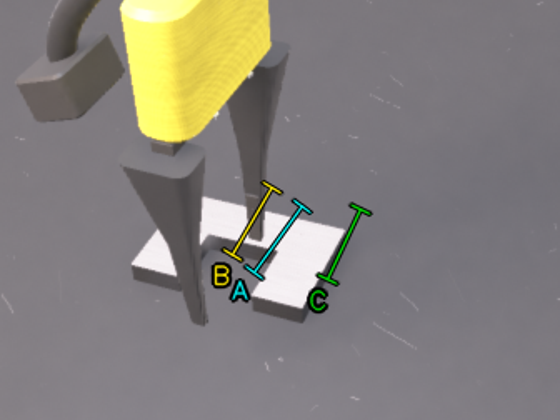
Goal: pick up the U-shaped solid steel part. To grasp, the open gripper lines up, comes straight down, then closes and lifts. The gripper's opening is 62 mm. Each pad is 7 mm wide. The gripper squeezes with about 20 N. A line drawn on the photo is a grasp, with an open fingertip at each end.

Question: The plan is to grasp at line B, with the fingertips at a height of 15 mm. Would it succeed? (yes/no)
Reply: no
